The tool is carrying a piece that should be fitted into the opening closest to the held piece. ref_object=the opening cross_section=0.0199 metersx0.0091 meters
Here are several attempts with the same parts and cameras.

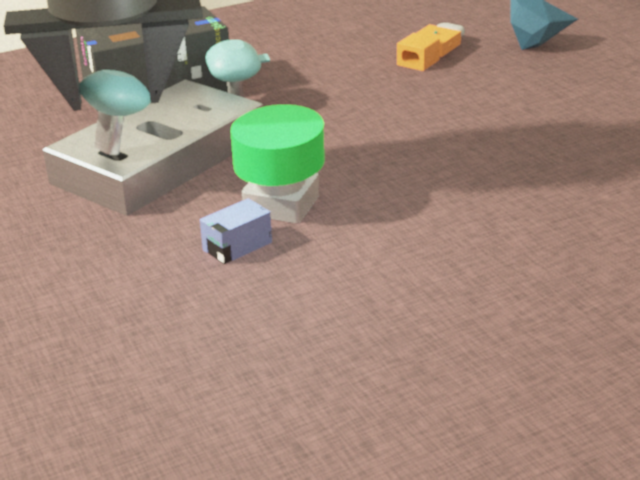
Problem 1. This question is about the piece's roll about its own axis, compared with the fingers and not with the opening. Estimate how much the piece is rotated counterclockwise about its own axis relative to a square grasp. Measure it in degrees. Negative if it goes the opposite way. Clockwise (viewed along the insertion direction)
+33
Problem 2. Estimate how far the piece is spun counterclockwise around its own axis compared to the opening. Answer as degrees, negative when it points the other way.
-11
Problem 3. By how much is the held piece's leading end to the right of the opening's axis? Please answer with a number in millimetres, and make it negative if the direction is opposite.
-3.7
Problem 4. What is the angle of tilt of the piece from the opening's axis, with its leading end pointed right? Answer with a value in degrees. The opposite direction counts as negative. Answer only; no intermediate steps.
-16
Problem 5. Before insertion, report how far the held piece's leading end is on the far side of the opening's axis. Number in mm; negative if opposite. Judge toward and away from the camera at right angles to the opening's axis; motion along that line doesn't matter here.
-3.9

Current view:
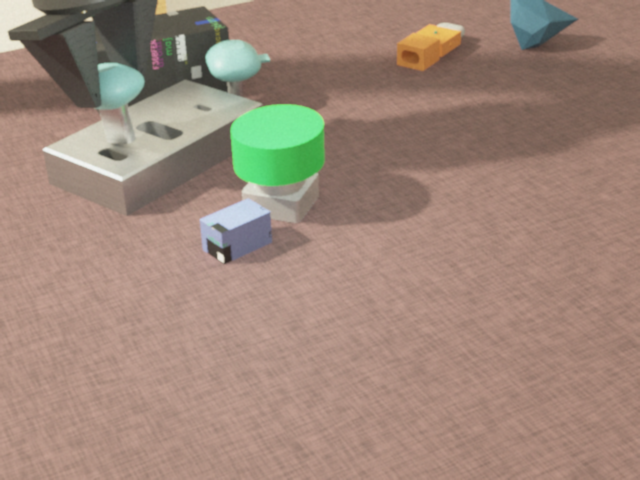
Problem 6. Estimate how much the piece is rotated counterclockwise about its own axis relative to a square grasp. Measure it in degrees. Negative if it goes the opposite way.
0
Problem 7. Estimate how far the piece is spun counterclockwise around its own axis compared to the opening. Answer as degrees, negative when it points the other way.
+8
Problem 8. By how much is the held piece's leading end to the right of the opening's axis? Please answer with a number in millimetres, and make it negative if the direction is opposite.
+6.4
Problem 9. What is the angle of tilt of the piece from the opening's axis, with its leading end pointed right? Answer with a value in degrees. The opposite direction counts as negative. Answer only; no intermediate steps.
+6
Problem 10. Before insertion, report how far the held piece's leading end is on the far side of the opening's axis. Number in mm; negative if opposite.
+10.9

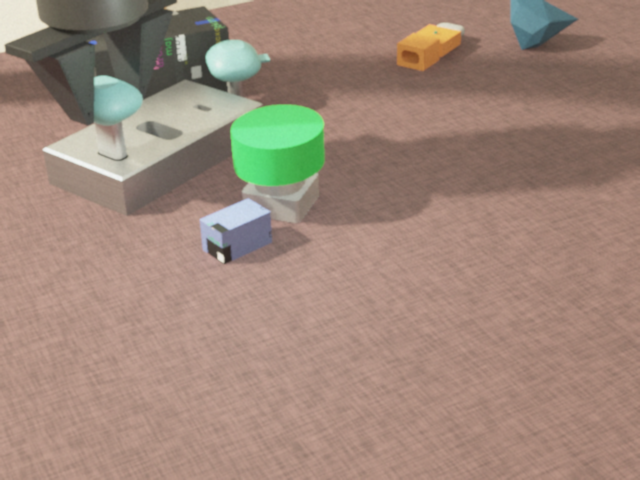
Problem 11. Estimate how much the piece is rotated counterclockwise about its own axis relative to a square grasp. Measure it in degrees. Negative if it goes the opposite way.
0
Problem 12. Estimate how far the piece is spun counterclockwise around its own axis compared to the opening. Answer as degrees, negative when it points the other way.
0
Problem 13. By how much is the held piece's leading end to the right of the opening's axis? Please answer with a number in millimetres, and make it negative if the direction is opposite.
0.0
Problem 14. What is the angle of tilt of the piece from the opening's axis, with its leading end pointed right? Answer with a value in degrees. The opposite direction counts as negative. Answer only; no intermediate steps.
0
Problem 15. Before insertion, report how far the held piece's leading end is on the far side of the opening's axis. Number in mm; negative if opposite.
0.0

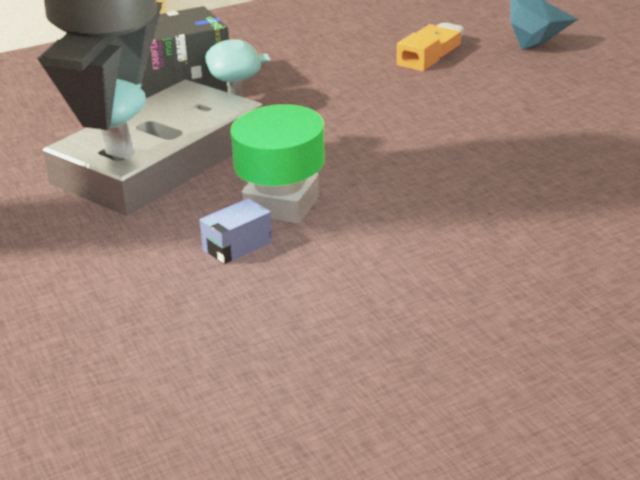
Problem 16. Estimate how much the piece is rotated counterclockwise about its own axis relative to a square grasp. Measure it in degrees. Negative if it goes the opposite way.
-19
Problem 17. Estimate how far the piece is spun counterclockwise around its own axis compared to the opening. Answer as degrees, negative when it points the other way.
+6
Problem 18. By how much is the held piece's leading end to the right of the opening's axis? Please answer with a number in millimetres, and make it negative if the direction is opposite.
+4.6
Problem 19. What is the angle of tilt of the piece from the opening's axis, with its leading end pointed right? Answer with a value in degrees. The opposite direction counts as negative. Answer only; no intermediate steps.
+5
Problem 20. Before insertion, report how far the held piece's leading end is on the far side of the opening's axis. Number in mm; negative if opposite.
-4.1

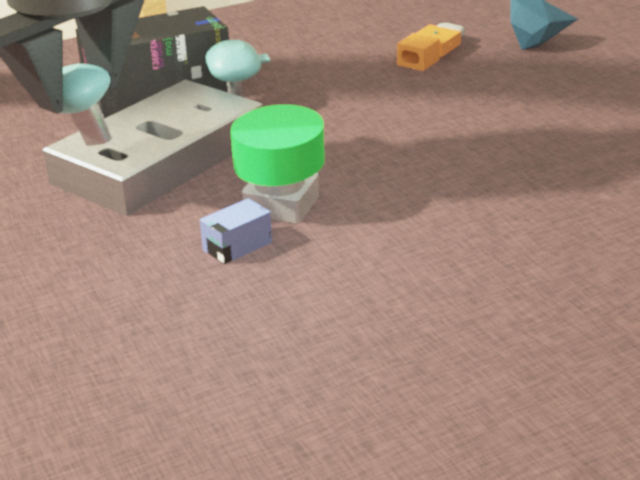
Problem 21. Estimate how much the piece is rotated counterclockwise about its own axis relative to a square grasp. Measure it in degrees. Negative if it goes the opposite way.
+8
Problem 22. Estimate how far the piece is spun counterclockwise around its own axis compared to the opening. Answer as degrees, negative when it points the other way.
+9
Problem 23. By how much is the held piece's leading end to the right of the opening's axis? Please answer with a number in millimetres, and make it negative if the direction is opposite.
-6.8
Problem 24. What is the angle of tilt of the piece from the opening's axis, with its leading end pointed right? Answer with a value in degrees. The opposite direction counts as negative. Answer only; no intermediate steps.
+16
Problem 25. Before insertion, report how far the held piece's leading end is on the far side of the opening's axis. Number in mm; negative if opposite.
-5.5

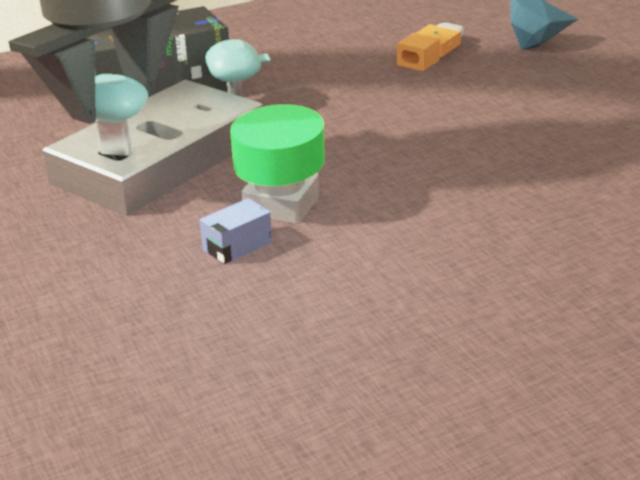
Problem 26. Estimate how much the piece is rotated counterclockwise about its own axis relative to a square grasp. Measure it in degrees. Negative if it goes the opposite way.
+28
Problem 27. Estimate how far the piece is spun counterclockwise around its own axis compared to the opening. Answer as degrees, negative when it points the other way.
+28
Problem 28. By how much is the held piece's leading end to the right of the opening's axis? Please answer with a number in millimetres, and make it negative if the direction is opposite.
+2.0
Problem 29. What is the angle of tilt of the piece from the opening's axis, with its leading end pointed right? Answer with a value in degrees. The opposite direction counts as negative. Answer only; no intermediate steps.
-2
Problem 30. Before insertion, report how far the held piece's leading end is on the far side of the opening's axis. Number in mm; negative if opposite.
+1.9

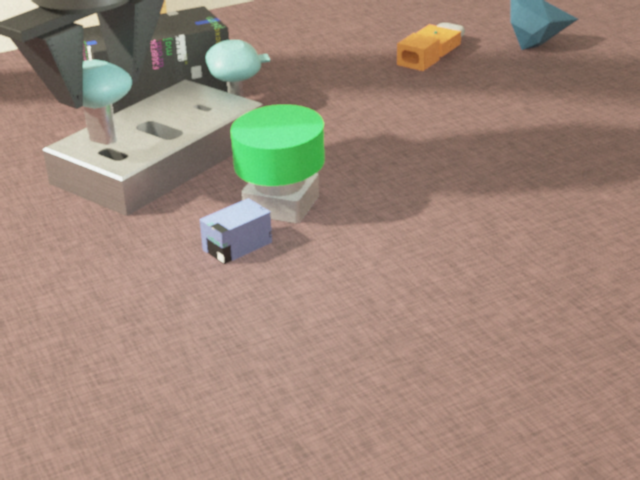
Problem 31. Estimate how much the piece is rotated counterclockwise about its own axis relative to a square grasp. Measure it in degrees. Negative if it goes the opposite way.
0
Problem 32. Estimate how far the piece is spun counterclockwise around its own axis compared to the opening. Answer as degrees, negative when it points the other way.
0
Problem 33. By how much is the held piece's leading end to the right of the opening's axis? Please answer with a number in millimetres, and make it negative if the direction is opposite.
-4.6
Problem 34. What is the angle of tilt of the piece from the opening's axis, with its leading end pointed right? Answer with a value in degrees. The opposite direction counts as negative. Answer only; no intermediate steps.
+1
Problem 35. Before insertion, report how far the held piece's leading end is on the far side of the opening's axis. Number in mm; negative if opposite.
-5.3

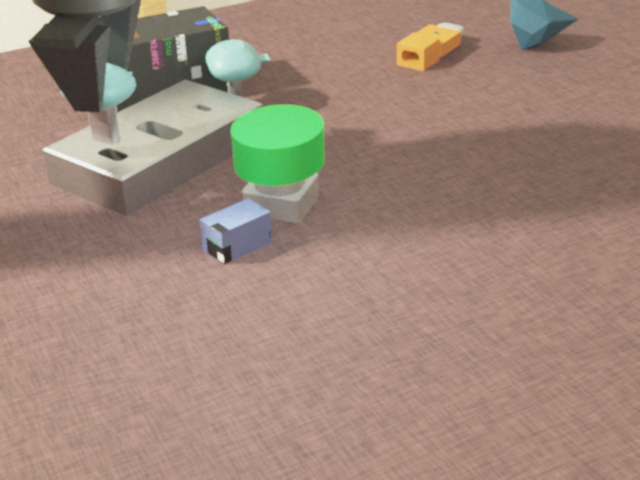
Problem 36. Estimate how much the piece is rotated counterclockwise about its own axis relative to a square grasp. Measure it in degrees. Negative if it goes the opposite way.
-23
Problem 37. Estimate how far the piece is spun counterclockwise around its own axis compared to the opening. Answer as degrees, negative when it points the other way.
+6
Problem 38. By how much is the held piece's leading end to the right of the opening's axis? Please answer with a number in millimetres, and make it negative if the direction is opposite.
-2.6
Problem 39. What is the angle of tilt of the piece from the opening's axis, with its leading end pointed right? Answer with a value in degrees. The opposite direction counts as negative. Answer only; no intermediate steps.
+1
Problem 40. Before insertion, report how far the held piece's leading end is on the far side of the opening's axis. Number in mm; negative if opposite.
+1.0
